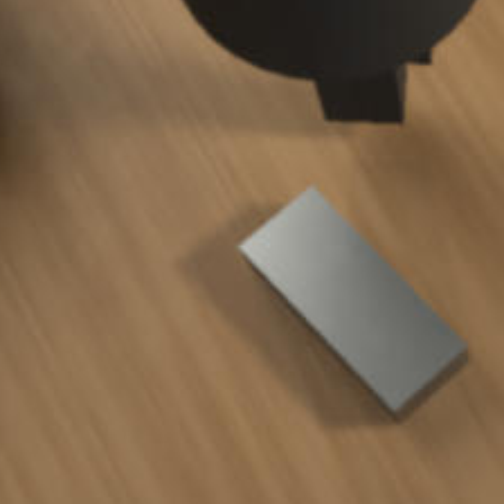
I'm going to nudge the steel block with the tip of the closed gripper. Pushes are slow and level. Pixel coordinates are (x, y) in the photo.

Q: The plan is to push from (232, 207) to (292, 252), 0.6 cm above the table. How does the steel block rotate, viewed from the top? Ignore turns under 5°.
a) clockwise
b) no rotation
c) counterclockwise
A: b
